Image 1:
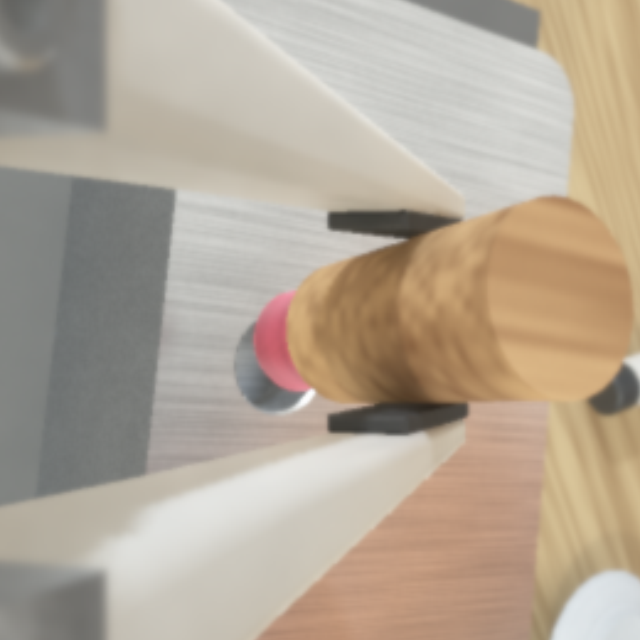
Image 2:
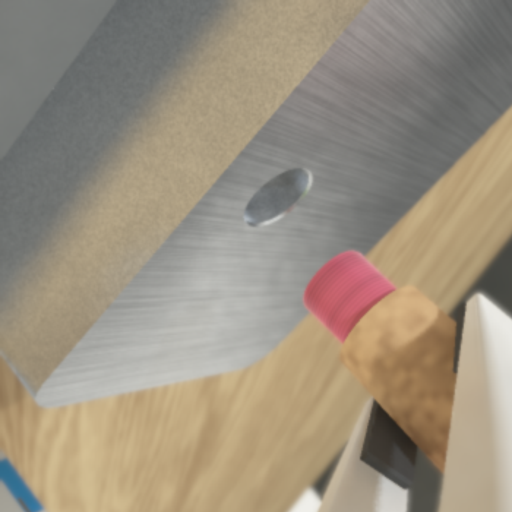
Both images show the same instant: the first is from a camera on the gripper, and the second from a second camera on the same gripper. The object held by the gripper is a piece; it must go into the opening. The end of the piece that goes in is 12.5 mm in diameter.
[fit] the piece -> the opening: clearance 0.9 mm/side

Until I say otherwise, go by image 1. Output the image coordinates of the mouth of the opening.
(279, 363)
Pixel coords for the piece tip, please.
(295, 341)
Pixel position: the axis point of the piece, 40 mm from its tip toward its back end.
(513, 305)
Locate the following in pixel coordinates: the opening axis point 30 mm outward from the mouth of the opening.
(411, 374)
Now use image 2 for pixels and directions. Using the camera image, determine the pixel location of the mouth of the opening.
(278, 198)
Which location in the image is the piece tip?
(331, 278)
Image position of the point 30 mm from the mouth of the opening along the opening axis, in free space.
(380, 320)
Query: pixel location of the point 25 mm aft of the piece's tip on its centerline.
(440, 384)
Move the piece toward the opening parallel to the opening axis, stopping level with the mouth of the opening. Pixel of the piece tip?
(247, 177)
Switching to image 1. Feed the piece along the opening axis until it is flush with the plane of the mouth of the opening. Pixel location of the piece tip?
(202, 335)
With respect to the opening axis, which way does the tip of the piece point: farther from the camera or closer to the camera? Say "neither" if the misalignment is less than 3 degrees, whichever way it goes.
neither
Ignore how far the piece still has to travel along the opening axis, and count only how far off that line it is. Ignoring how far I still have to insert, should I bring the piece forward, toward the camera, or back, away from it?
I should bring it back.
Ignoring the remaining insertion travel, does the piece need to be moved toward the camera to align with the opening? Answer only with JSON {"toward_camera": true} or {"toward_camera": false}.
{"toward_camera": false}
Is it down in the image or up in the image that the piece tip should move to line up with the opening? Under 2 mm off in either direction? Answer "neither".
down
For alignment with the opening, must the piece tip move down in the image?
yes
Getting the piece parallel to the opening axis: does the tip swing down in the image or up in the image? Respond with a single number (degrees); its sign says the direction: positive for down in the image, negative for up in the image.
-7.0
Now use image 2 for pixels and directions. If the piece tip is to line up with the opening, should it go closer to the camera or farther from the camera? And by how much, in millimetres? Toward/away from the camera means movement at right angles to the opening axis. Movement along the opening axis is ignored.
farther, 13 mm
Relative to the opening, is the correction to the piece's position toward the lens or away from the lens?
Away from the lens
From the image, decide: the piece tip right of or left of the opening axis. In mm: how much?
left, 2 mm
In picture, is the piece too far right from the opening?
No
